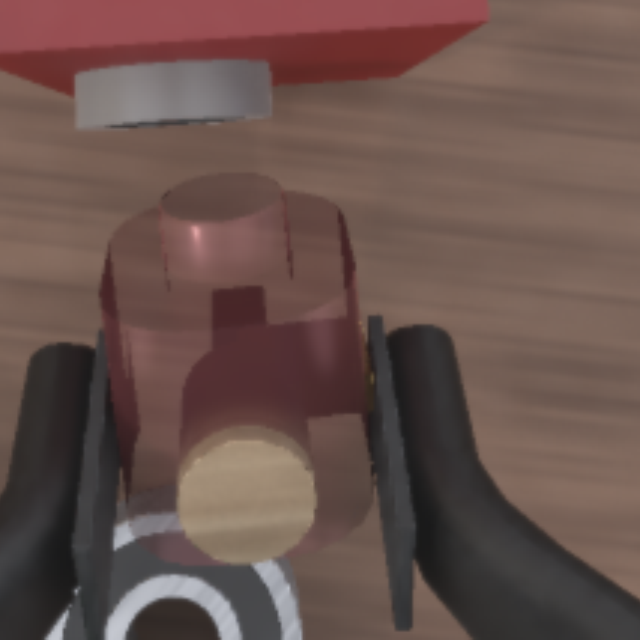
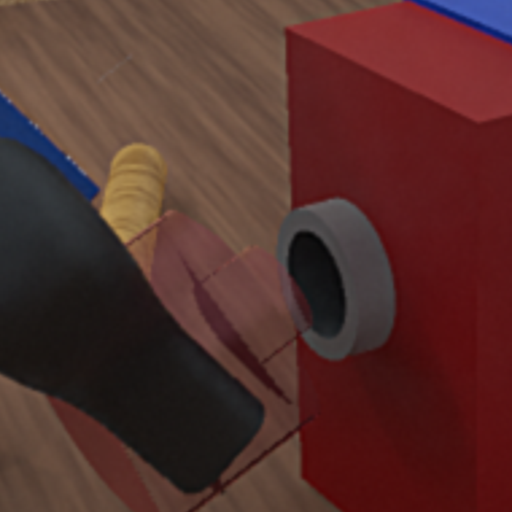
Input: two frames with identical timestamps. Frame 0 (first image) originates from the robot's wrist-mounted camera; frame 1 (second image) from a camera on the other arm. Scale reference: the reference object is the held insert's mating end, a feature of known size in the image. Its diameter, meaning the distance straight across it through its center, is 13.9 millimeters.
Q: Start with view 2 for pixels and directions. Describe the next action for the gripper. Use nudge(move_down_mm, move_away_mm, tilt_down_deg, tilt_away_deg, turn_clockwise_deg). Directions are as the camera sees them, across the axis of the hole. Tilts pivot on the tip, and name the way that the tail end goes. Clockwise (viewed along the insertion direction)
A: nudge(1.1, 6.1, -20, -9, 0)
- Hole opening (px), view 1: [175, 122]
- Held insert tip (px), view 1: [221, 195]
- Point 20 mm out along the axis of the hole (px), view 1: [184, 306]
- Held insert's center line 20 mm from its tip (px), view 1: [239, 363]
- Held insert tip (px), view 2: [281, 286]
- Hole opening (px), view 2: [316, 284]
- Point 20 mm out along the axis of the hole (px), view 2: [189, 321]
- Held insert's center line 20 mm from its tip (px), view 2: [164, 373]
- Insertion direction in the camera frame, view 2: [0.86, -0.23, 0.46]
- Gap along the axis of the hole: 8.3 mm
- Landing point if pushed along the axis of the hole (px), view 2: [333, 271]
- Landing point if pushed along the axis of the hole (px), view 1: [216, 118]
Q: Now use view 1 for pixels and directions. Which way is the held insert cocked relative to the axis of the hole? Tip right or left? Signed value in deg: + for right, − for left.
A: -3.1
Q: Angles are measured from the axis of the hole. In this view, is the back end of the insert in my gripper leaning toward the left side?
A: No
